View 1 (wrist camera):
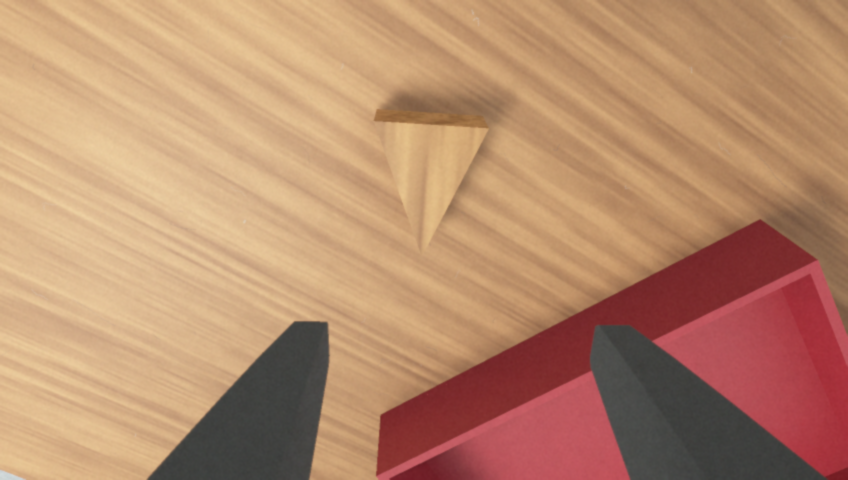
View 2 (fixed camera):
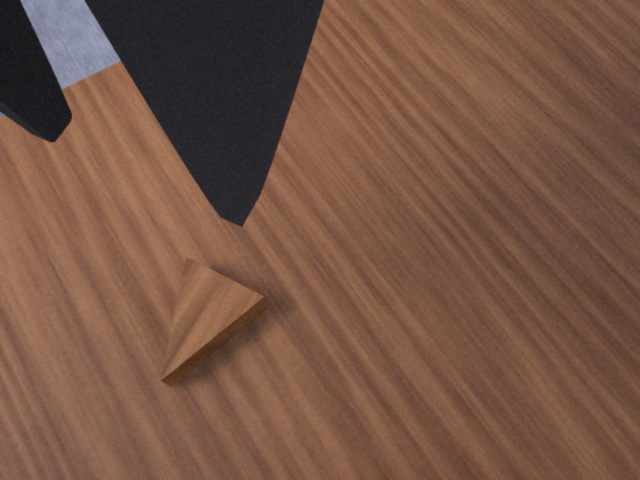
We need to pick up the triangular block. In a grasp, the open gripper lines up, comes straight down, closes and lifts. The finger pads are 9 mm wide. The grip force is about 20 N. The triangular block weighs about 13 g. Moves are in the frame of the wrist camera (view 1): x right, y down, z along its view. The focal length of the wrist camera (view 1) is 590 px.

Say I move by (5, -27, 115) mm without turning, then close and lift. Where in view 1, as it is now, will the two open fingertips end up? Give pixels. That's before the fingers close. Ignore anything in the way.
(392, 214) and (519, 217)

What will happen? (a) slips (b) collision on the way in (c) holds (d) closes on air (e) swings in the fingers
d

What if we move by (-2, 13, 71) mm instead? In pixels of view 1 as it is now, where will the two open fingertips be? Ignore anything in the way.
(358, 341) and (517, 343)

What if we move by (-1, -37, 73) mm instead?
(363, 177) and (520, 180)

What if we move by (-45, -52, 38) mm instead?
(168, 99) and (365, 104)
